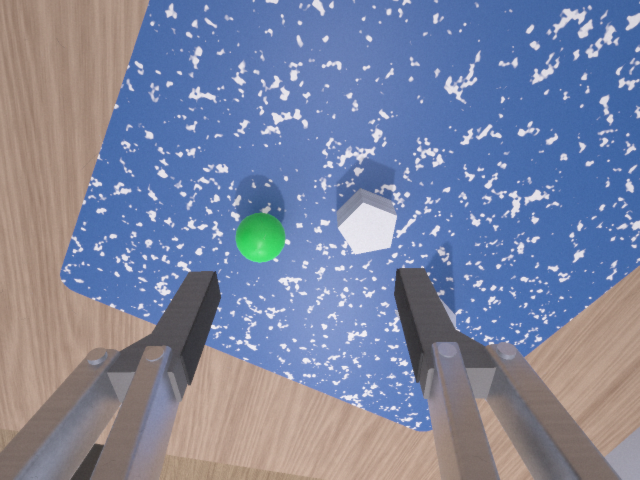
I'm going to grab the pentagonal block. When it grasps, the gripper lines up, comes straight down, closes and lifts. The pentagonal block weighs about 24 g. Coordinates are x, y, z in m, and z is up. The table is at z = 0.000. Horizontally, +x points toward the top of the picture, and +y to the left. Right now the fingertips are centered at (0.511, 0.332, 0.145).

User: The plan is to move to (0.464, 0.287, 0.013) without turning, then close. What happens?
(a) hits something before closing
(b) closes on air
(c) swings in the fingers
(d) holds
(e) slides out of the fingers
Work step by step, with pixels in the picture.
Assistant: Open fingertips: (332, 224) and (421, 223)
Their height above the table: 0.013 m
Way in: clear.
The fingers overlap it by 0.011 m from their tips.
Width at the pads: 0.039 m
Once gripped, the pads press on it head-on.
Weight: about 24 g
Center of mass: (366, 221), 0.002 m horizontally from the middle of where it's gripped
The pads can hold that.
Answer: d
